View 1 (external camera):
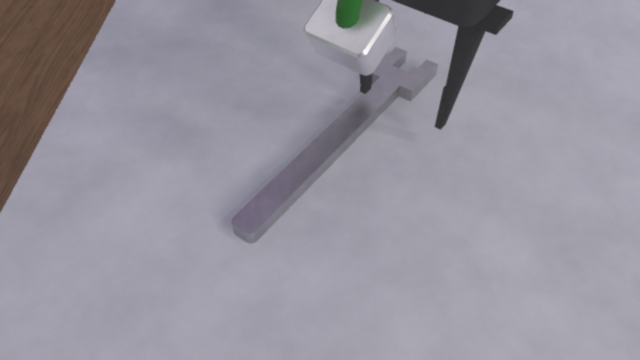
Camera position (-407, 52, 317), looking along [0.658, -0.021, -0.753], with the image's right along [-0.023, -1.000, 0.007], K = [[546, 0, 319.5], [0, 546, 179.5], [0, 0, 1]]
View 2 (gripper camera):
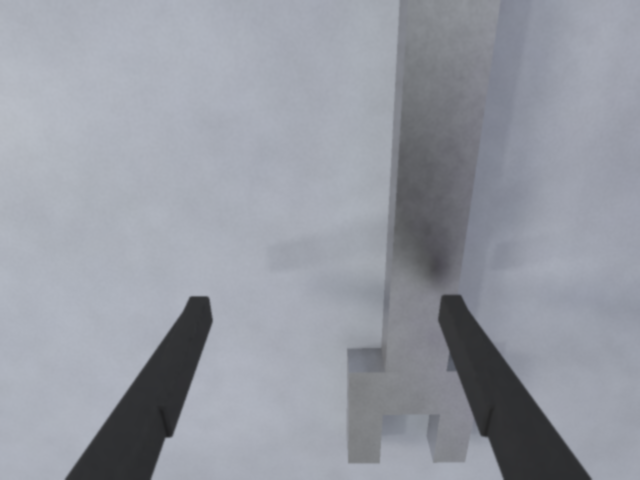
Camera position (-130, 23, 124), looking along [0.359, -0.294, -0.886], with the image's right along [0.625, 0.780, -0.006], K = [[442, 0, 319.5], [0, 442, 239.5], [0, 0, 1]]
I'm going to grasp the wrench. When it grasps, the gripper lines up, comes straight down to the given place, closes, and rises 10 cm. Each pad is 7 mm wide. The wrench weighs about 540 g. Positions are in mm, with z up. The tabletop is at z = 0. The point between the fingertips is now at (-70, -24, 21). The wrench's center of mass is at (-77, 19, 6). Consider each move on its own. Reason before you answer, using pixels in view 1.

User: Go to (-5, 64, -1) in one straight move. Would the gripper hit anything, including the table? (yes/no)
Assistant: Path of the gripper's tip: (401, 107) to (294, 79)
Height above the table: 21 mm to -1 mm
After 54 mm, a finger hits the wrench at (376, 109).
Answer: yes

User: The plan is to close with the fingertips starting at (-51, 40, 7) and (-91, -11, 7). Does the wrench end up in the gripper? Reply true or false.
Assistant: Open fingertips: (322, 104) and (386, 137)
Their height above the table: 7 mm
Way in: clear.
The fingers overlap it by 5 mm from their tips.
Width at the pads: 20 mm
Once gripped, the pads press on it head-on.
Weight: about 540 g
Center of mass: (348, 126), 7 mm horizontally from the middle of where it's gripped
The pads can hold that.
Answer: true

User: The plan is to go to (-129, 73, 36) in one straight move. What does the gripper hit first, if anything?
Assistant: Path of the gripper's tip: (401, 107) to (279, 146)
Height above the table: 21 mm to 36 mm
Nothing is in the way.
Answer: Nothing

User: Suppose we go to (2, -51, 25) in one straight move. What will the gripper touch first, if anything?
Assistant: Path of the gripper's tip: (401, 107) to (421, 49)
Height above the table: 21 mm to 25 mm
Nothing is in the way.
Answer: Nothing
